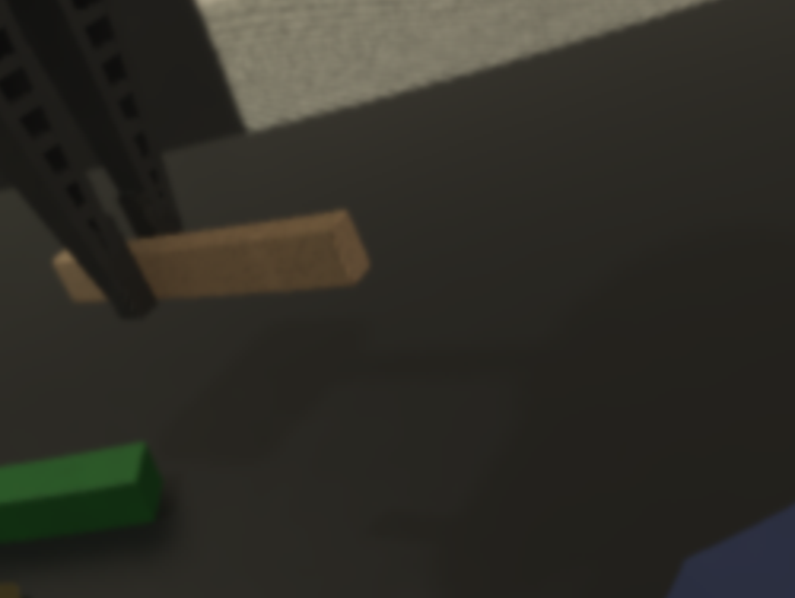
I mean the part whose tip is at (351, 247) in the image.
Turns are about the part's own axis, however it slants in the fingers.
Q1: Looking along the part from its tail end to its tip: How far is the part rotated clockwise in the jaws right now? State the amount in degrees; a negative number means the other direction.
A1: 0
